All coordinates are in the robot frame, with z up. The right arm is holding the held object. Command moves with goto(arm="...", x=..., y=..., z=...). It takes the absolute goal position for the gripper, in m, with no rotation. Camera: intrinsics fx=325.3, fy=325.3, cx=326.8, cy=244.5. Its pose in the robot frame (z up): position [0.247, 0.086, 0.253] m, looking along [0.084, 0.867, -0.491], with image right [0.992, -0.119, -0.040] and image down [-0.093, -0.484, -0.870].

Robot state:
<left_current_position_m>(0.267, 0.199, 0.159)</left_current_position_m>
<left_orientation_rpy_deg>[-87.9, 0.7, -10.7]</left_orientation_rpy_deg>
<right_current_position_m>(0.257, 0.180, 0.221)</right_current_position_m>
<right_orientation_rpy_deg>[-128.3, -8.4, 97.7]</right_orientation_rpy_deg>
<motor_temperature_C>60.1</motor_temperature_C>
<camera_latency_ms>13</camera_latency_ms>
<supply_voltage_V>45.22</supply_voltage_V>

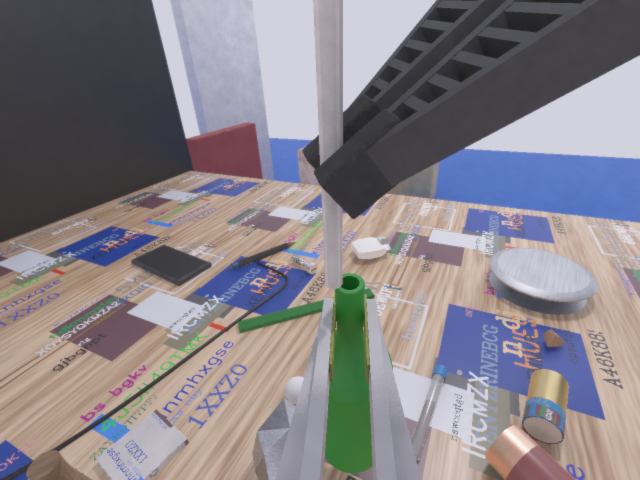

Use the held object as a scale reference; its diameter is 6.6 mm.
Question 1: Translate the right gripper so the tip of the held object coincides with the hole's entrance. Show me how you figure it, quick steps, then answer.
Now at (0.257, 0.180, 0.221)
Move by (0.007, 0.003, -0.003)
x: 0.257 + 0.007 = 0.264
y: 0.180 + 0.003 = 0.183
z: 0.221 - 0.003 = 0.218
Final answer: goto(arm="right", x=0.264, y=0.183, z=0.218)
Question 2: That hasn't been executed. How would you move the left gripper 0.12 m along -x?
goto(arm="left", x=0.147, y=0.199, z=0.159)
